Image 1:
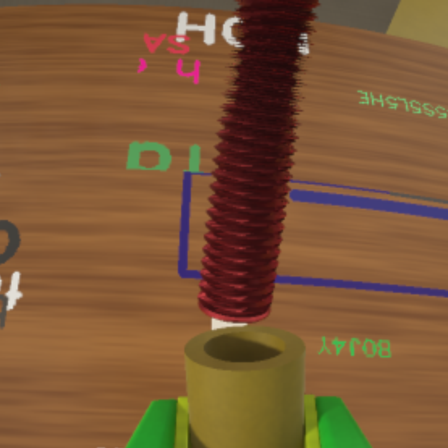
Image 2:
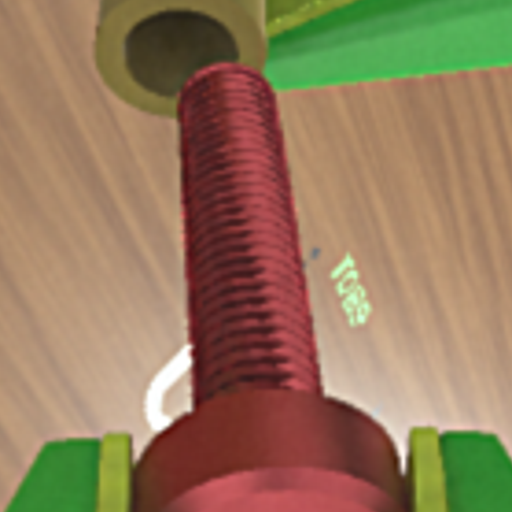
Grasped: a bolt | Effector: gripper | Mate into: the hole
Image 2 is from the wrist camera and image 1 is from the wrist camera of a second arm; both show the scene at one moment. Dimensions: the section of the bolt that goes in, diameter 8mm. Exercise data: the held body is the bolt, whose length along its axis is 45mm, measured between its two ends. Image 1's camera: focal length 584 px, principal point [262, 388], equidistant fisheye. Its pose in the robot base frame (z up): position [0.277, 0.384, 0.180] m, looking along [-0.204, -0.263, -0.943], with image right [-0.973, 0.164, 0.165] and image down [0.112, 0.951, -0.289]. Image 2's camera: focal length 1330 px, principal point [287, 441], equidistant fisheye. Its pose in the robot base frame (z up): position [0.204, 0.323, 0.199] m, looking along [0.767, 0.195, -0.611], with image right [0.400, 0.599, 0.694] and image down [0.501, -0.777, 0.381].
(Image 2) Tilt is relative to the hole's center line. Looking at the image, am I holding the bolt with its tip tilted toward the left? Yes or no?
Yes

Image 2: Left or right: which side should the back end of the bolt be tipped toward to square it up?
Left

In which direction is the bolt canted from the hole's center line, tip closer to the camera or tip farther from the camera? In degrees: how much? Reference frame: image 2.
10° farther

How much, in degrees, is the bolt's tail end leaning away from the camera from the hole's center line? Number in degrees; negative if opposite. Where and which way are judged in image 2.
-10

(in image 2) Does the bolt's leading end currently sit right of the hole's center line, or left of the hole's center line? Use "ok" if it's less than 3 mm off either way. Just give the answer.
Right

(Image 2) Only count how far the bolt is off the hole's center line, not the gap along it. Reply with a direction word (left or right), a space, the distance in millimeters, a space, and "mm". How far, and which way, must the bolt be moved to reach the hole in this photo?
left 3.8 mm
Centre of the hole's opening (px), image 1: [244, 346]
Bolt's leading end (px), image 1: [233, 308]
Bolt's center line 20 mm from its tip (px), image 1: [260, 117]
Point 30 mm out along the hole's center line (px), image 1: [239, 75]
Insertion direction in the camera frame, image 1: [0.01, 0.90, 0.44]
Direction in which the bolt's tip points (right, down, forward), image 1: [-0.14, 0.84, 0.52]
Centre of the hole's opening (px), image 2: [180, 55]
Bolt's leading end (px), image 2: [227, 103]
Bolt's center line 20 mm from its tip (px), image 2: [244, 266]
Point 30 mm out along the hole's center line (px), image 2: [166, 351]
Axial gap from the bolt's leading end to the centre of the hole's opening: 5.8 mm
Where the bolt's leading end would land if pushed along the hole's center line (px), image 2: [227, 56]
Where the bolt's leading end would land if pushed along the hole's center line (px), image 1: [235, 358]

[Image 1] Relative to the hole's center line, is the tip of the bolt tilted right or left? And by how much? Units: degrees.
8° left

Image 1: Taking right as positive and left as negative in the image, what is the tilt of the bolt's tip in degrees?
-8°
